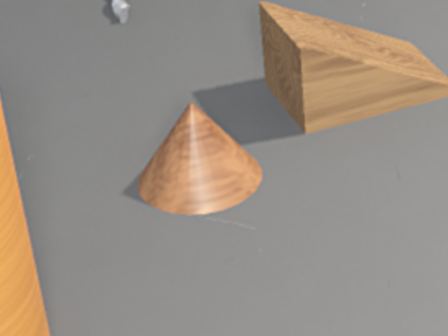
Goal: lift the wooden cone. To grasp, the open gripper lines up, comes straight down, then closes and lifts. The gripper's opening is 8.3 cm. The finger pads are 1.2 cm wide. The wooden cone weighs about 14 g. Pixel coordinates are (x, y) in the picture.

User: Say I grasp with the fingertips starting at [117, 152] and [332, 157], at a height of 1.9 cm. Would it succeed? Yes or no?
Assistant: No
